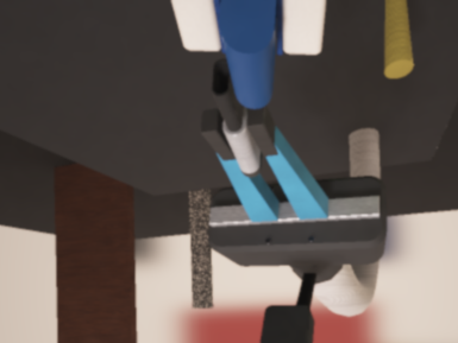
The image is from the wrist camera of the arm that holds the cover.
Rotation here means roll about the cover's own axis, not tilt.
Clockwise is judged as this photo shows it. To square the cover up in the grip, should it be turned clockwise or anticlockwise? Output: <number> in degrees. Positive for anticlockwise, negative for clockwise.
3
